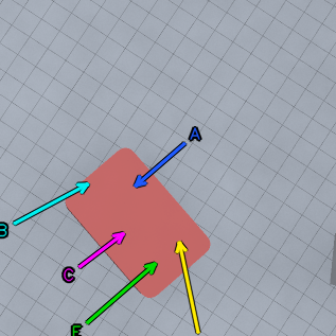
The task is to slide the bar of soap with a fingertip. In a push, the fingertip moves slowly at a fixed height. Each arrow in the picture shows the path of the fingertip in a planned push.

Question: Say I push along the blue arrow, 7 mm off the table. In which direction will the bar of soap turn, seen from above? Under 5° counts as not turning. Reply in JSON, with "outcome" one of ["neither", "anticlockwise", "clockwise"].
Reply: {"outcome": "anticlockwise"}
